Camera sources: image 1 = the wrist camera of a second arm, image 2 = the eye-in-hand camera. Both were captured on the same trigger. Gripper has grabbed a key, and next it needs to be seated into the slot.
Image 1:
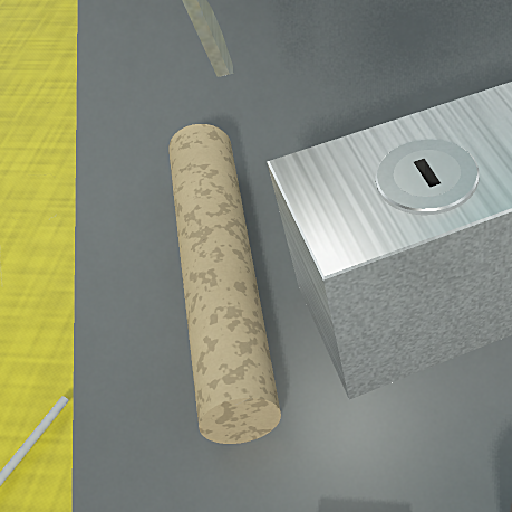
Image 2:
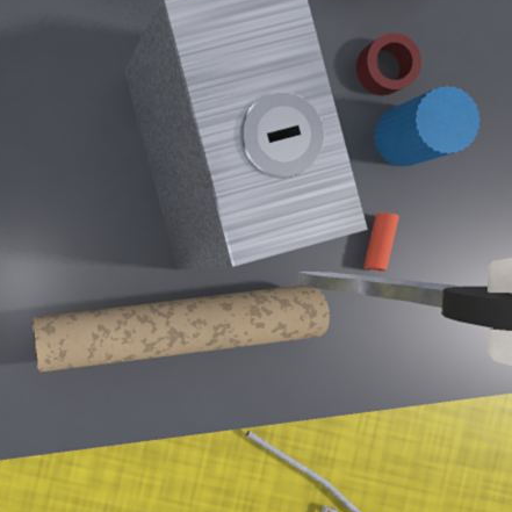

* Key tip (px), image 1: (227, 70)
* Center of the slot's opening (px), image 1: (427, 172)
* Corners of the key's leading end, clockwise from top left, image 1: (220, 66), (232, 64), (233, 73), (221, 76)
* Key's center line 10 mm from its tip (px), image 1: (210, 33)
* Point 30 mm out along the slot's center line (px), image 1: (420, 59)
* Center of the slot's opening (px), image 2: (283, 134)
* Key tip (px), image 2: (303, 277)
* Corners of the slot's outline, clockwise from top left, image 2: (266, 133), (298, 124), (301, 134), (269, 143)
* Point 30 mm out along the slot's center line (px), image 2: (363, 90)
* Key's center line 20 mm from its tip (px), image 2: (387, 288)
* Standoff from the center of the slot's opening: 26 mm
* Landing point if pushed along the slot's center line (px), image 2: (245, 277)
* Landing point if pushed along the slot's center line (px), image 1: (252, 165)
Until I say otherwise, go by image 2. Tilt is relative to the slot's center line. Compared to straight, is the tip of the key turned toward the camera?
Yes
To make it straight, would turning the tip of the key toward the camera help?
No
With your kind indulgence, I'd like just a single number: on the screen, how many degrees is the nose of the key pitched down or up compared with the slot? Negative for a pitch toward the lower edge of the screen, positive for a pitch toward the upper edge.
+8°
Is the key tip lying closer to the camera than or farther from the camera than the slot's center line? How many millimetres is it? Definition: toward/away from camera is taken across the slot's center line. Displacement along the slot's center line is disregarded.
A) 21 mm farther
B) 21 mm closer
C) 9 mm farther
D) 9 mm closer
B
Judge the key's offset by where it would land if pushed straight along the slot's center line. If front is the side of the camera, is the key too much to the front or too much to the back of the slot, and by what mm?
Too much to the front, 21 mm.
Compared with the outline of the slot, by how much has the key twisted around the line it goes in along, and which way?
Clockwise, 15°.
